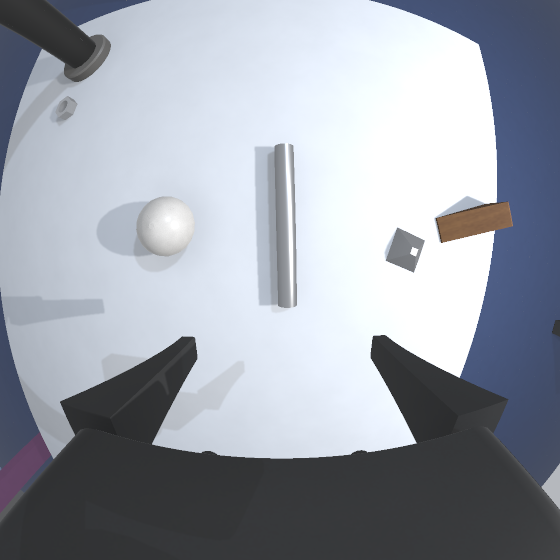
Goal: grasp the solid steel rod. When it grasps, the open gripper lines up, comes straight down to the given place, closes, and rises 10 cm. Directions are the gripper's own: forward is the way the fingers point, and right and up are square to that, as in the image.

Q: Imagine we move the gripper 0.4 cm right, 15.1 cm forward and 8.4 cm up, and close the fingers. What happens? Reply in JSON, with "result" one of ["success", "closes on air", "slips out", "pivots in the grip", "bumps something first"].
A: {"result": "success"}

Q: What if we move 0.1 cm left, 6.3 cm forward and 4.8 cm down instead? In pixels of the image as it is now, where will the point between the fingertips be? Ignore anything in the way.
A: (282, 369)

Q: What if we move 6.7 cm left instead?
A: (164, 345)

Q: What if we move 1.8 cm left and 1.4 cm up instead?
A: (248, 324)

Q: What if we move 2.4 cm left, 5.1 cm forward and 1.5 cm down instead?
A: (251, 338)
